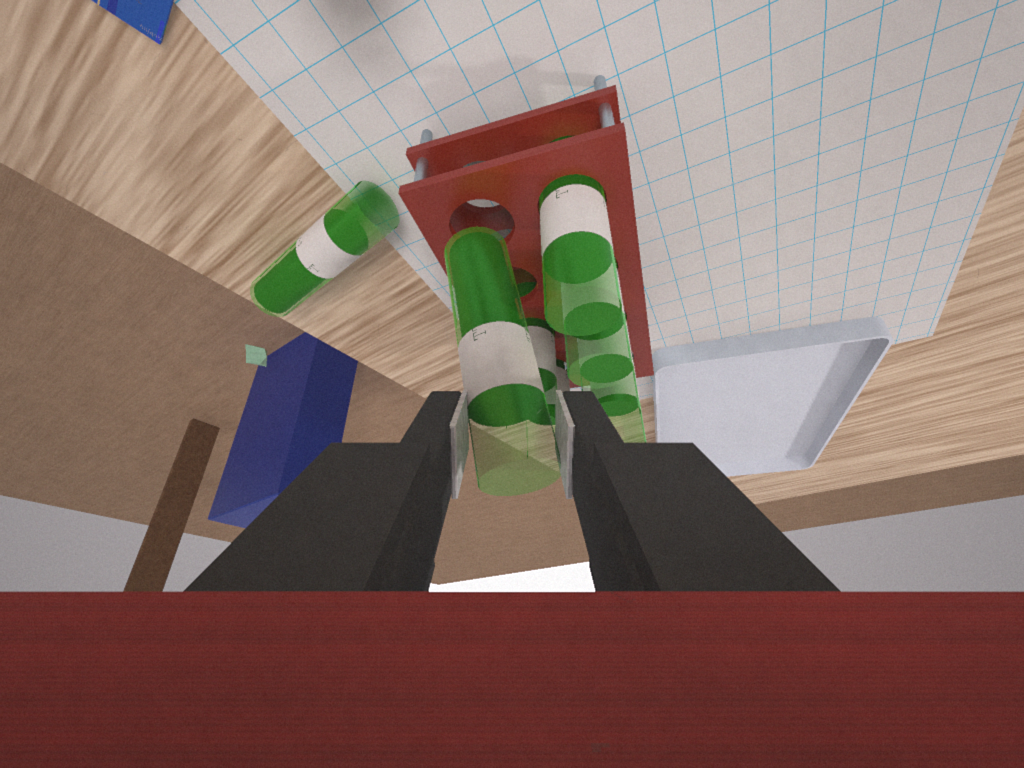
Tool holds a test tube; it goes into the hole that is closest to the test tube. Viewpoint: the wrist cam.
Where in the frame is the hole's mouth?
(482, 227)
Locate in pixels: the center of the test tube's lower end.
(475, 251)
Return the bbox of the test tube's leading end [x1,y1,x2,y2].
[447, 227, 503, 272]
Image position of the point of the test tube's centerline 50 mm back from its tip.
(493, 341)
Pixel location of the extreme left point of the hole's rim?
(449, 224)
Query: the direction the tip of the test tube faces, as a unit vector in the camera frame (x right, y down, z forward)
[-0.17, -0.81, 0.56]
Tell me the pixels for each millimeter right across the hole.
2.3
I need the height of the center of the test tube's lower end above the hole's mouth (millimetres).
11 mm
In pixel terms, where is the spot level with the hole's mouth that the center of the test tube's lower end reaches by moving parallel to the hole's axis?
(476, 233)
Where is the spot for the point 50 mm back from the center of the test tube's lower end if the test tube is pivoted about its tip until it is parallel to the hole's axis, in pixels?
(470, 345)
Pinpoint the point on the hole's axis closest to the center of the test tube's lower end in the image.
(481, 244)
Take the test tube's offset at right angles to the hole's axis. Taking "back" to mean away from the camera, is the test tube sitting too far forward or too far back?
too far back
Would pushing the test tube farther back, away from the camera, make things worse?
Yes
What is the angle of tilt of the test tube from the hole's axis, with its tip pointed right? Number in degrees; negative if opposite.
-10
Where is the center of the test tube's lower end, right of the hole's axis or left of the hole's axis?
left
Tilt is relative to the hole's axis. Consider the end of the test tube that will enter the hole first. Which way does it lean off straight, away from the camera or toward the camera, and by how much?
Away from the camera, 3°
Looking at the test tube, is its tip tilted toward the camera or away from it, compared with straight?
away
